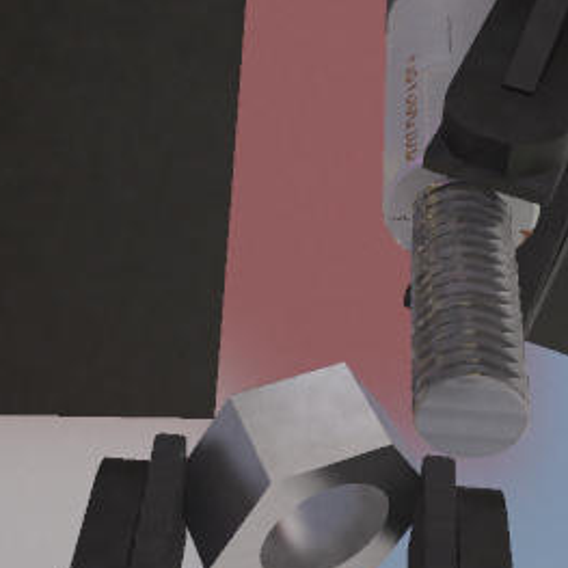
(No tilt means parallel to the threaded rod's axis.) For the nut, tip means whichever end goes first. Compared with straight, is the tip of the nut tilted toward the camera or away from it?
The tip is tilted 3° toward the camera.
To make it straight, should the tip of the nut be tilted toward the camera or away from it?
The tip should be tilted 3° away from the camera.
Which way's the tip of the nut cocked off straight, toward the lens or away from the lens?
Toward
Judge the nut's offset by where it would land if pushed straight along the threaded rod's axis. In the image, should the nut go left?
No
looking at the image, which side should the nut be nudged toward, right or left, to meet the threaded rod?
right
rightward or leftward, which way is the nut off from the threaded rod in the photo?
leftward
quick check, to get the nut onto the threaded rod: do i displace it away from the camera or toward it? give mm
away from the camera, 1.4 mm
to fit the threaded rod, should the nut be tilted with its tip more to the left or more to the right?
right
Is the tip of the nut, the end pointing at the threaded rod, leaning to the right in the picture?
No
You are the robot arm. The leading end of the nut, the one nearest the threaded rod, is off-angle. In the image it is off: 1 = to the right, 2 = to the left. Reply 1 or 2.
2
